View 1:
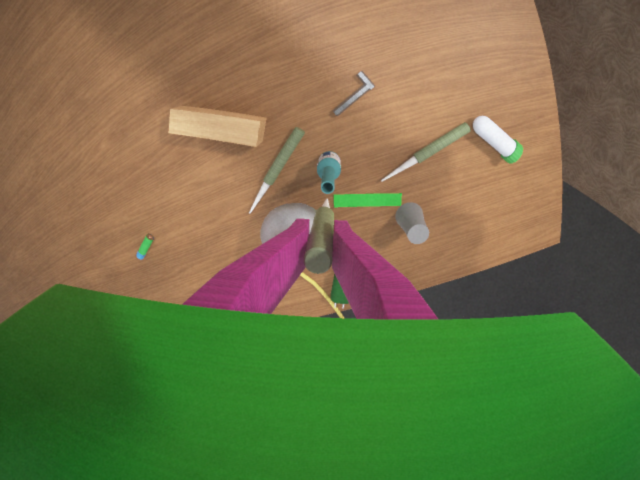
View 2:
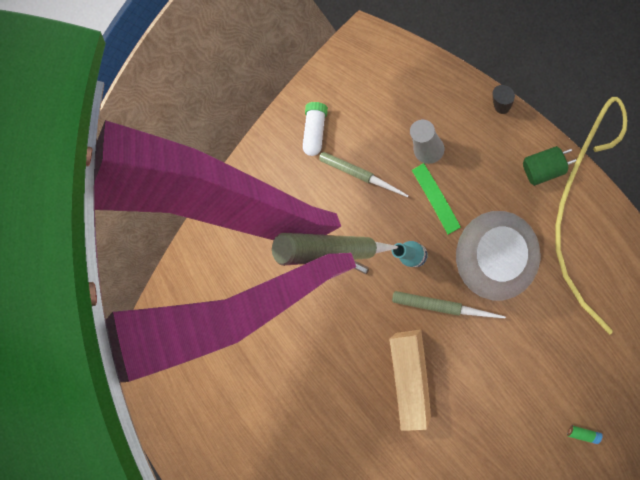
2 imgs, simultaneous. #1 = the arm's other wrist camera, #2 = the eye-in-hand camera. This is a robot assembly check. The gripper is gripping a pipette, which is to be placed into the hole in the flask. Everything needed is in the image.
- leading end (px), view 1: (326, 199)
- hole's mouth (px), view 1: (327, 187)
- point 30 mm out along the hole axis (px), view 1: (326, 199)
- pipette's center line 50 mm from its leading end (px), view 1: (324, 215)
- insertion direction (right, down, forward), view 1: [0.05, -0.50, 0.87]
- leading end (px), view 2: (396, 247)
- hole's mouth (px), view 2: (398, 250)
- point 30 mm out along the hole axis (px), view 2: (390, 248)
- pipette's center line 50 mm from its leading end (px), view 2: (368, 247)
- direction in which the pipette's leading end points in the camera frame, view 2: [0.58, 0.01, 0.81]
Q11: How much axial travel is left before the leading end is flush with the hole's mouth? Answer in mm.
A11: Unclear from this far: about 10 to 40 mm. A closer look would settle it.
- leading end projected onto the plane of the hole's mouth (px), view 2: (402, 248)
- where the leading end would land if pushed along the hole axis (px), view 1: (327, 190)
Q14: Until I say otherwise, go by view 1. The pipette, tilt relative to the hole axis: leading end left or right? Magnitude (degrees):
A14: right, 1°
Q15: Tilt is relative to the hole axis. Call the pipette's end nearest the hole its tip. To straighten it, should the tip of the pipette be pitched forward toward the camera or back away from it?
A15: The tip should be pitched forward toward the camera.
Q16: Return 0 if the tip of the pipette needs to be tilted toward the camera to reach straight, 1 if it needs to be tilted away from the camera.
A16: 0
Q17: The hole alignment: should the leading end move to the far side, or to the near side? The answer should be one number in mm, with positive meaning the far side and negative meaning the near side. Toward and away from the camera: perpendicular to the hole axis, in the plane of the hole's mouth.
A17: -3.3
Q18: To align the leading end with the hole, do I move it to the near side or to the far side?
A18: near side
